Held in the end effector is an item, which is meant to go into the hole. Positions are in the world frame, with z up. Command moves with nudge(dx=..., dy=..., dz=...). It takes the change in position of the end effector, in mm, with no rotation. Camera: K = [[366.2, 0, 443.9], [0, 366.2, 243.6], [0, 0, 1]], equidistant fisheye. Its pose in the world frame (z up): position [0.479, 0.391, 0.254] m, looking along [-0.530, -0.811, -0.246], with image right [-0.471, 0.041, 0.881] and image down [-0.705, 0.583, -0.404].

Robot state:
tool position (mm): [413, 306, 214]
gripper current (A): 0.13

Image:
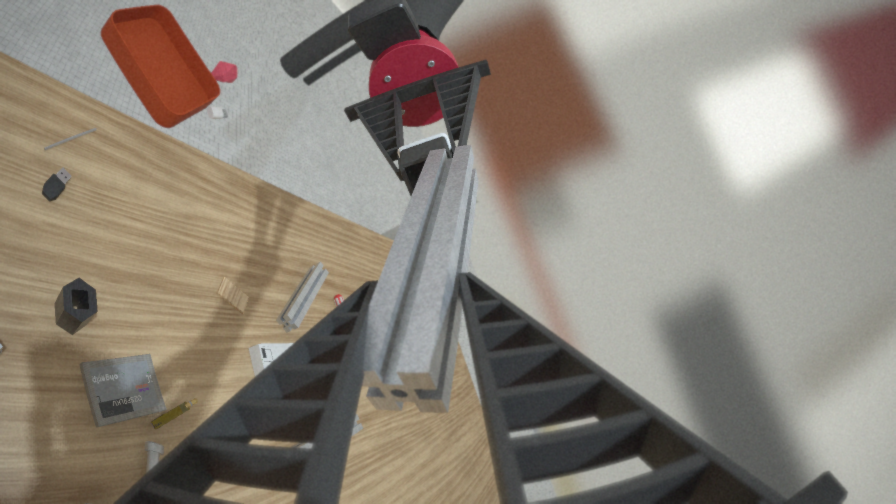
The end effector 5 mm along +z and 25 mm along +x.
nudge(dx=25, dy=0, dz=5)

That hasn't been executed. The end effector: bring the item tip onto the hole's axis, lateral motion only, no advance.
nudge(dx=-2, dy=0, dz=-14)
